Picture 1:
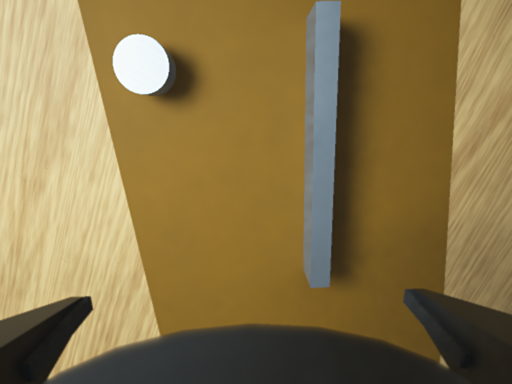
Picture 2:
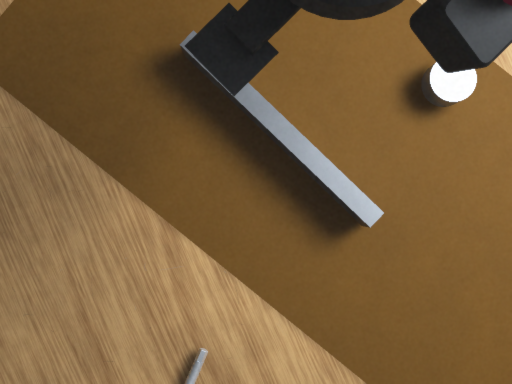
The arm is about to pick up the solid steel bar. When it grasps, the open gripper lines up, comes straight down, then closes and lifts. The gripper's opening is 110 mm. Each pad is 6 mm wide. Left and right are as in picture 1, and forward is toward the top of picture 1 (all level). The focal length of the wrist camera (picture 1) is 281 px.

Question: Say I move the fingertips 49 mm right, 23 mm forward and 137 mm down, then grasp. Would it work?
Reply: Yes

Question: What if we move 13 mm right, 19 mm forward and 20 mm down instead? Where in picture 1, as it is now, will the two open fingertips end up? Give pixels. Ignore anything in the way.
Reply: (145, 228) and (414, 223)
